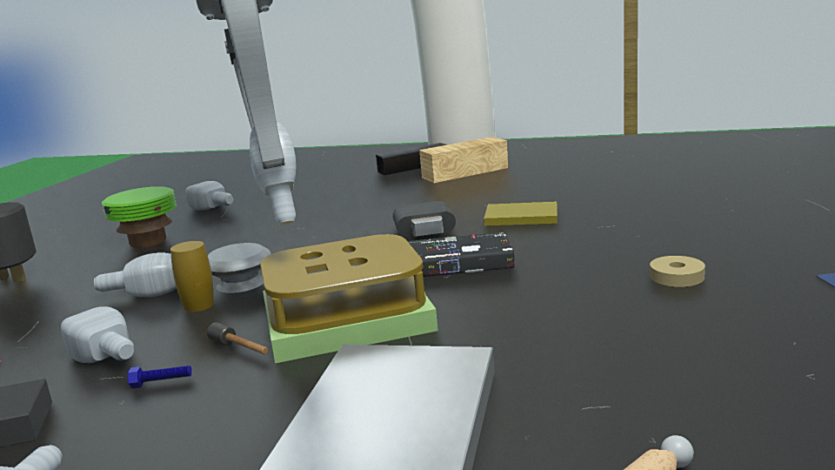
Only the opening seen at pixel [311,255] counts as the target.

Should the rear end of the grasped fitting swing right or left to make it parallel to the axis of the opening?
Right
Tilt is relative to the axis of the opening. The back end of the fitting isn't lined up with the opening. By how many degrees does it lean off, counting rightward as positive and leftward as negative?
-4°
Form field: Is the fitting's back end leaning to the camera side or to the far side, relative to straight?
The back end leans 29° to the far side.
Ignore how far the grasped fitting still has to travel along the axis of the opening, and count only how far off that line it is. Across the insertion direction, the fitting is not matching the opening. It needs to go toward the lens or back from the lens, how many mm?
Back from the lens, 12.1 mm.
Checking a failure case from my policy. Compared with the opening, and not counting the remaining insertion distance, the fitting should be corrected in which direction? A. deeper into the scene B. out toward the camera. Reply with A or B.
A
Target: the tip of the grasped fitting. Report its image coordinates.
[286, 222]
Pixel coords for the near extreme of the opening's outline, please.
[312, 259]
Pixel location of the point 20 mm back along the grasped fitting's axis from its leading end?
[279, 189]
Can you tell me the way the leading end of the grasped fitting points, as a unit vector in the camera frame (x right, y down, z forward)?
[0.24, 0.95, -0.18]
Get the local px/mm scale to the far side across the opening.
0.5
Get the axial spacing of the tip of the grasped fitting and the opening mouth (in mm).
25.7
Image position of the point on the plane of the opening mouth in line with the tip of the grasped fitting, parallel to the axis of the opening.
[293, 264]
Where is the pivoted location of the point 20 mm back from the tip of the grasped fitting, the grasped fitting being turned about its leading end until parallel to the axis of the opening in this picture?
[281, 188]
